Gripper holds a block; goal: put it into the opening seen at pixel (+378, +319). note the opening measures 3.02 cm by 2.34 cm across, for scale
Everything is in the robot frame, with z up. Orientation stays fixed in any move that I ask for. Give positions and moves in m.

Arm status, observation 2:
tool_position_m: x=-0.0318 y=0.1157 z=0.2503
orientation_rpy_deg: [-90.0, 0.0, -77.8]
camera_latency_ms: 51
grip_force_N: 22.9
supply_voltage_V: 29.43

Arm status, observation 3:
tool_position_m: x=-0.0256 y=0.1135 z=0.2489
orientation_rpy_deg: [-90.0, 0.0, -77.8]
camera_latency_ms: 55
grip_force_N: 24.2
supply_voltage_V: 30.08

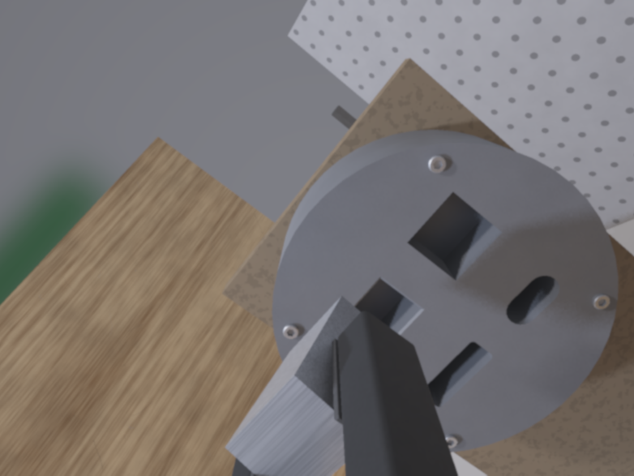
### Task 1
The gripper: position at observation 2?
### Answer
x=-0.0318 y=0.1157 z=0.2503
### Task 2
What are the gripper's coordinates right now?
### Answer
x=-0.0256 y=0.1135 z=0.2489
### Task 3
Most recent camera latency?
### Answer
55 ms
